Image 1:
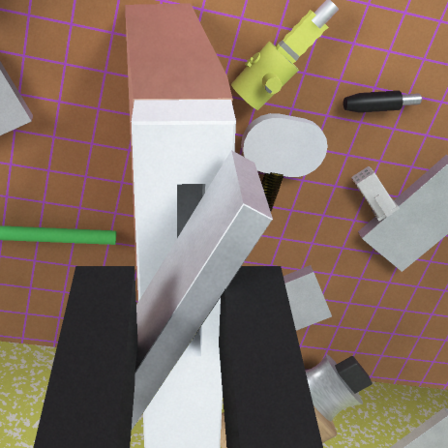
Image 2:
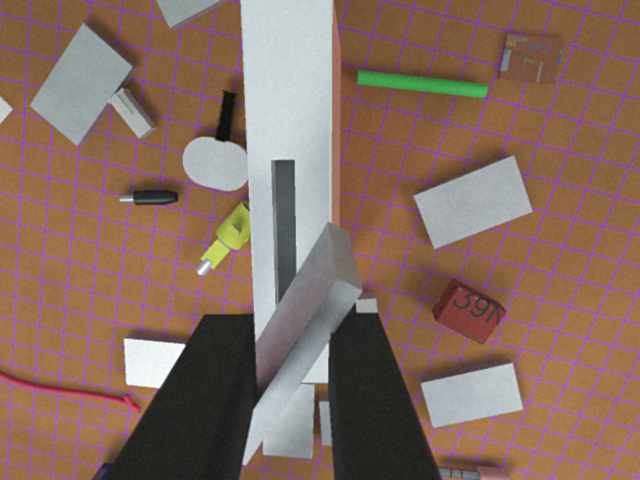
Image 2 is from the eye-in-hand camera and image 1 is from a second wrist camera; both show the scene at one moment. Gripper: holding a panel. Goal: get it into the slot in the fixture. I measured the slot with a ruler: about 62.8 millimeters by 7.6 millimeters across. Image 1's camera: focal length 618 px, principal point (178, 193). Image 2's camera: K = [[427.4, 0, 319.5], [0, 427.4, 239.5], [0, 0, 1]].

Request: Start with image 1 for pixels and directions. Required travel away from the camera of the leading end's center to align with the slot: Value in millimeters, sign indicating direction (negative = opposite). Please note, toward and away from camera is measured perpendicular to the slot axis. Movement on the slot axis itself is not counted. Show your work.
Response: Image 1: leading end at (183, 251), slot at (190, 277)
Image 2: leading end at (290, 303), slot at (285, 254)
Let g be the gap along the axis, d the offset away from image 1's camera, and s the offset to the right in image 1
s ≈ -1.5 mm
In image 1 it looks -7.2 mm out along the axis: 0.6 g + 0.8 d + 0.01 s = -7.2
In image 2 it looks 15.5 mm out along the axis: 0.29 g - 0.92 d + 0.26 s = 15.5
Solving: g = 7.8 mm, d = -14.8 mm
Answer: 14.8
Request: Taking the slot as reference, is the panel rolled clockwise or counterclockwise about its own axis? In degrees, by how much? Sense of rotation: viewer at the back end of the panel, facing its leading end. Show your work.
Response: Across its leading end, its midline runs from (172, 245) to (195, 256)
Matched to the slot, that would run from (171, 250) to (196, 251)
So it's rolled about 29° clockwise
Answer: clockwise, 29°
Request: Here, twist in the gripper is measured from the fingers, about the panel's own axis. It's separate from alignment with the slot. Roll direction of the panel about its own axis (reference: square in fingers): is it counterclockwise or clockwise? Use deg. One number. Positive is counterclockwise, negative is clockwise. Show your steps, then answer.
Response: Across its leading end, its midline runs from (172, 245) to (195, 256)
Square in the fingers, that would run from (171, 250) to (196, 251)
So it's rolled about 29° clockwise
Answer: -29
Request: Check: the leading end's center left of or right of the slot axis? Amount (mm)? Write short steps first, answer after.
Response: Leading end at (183, 251), slot at (190, 277)
Gap along the axis ≈ 7.7 mm
Pushed straight in, it lands at (183, 235)
Its miss has a component of 5.3 px left
Scale that way ≈ 3.45 px/mm
Offset = 5.3 / 3.45 = 1.5 mm
Answer: left, 1.5 mm
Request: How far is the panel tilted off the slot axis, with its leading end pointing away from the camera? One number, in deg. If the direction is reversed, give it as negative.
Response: 8
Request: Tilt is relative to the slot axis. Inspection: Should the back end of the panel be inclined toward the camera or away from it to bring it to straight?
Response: The back end should be inclined 8° away from the camera.
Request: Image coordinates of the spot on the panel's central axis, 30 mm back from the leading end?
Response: (183, 309)
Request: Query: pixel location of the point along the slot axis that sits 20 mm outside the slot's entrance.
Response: (192, 323)
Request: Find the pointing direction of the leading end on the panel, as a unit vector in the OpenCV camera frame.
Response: [0.01, -0.36, 0.93]
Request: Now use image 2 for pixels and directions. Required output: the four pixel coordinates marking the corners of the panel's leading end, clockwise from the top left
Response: (328, 221), (347, 231), (258, 374), (240, 367)
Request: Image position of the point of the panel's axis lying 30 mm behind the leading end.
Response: (287, 363)
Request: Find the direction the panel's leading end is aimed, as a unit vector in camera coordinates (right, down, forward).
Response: [-0.04, -0.39, 0.92]
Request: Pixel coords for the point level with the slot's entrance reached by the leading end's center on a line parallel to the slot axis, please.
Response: (291, 295)
